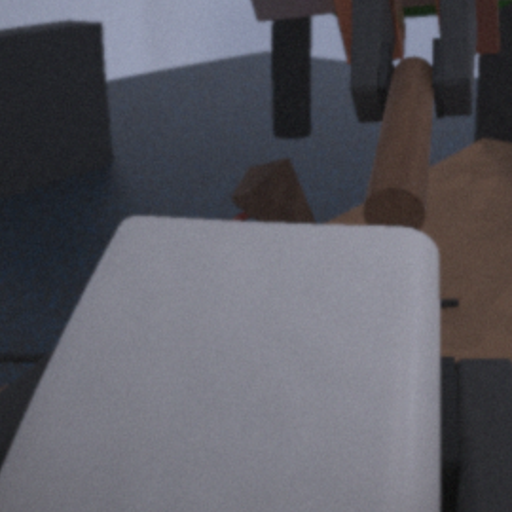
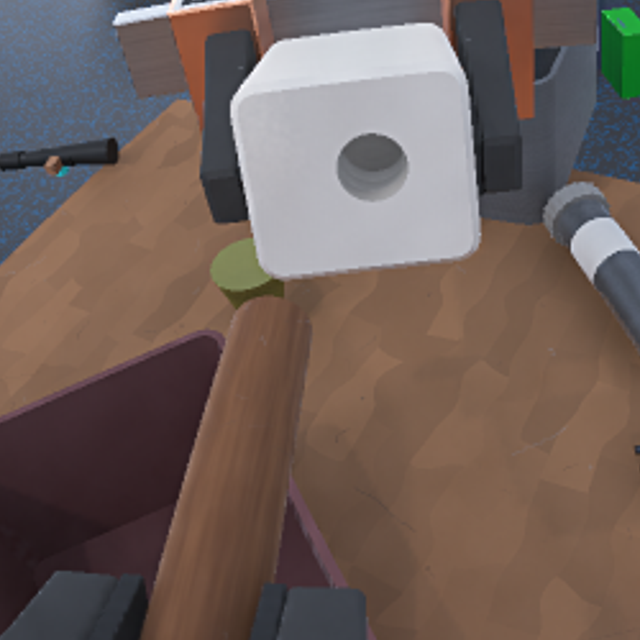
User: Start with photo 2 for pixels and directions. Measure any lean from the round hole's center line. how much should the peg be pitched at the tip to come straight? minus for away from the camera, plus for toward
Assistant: -5°
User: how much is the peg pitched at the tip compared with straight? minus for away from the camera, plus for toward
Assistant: +5°
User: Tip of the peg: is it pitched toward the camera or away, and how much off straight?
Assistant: Toward, 5°
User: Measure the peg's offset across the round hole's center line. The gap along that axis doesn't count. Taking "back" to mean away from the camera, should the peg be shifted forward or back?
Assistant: forward
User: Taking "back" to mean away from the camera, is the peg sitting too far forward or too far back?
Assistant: too far back
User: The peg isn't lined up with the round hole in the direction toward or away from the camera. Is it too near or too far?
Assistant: Too far
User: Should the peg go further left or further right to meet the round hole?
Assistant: right
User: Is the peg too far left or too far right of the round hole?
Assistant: left
